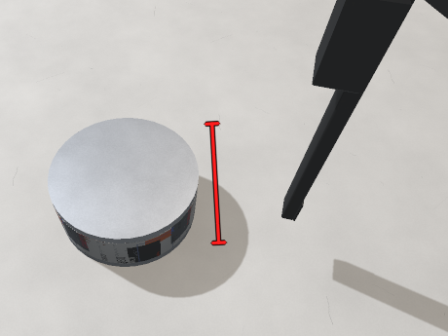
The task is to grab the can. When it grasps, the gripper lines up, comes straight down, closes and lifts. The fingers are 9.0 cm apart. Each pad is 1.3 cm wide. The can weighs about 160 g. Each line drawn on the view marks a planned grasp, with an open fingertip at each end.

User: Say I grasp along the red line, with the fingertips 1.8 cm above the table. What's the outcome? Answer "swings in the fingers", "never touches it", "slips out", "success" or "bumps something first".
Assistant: never touches it
